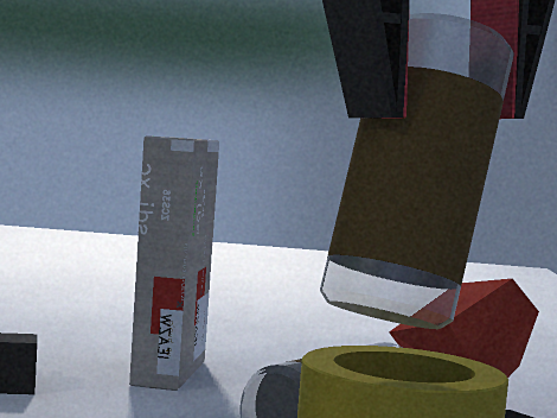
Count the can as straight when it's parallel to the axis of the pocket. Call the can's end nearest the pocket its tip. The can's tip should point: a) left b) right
b
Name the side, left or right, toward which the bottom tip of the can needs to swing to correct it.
right
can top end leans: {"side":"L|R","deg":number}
{"side":"R","deg":8}
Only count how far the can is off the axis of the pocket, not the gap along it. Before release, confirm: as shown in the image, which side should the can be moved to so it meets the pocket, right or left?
Right
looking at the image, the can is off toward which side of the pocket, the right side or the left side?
the left side
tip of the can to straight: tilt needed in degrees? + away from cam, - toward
+14°
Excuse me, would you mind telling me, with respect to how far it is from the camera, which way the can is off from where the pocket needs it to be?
Too near the camera
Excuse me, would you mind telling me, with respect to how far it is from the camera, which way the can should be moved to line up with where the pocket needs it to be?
Farther from the camera
